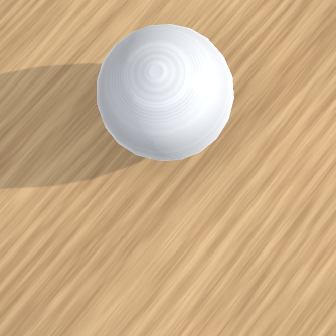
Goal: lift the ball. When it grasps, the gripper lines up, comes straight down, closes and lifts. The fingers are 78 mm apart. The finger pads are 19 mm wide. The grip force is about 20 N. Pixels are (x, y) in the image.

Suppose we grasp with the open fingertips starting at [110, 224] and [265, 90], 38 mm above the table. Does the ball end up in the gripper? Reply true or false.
false
